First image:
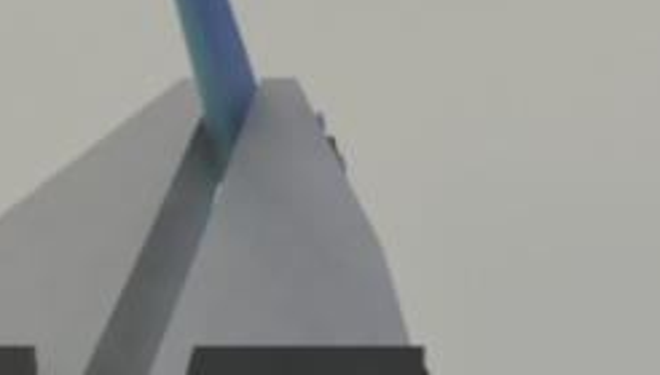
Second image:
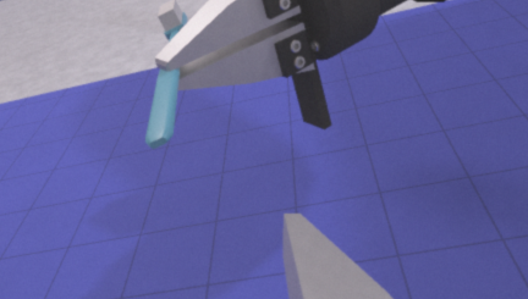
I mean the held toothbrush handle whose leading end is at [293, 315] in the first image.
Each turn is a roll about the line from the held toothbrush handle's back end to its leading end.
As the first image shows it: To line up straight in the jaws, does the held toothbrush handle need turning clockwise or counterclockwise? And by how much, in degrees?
10° counterclockwise
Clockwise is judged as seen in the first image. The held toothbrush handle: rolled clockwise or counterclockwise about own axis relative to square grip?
Clockwise
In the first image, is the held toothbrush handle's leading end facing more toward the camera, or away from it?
Away
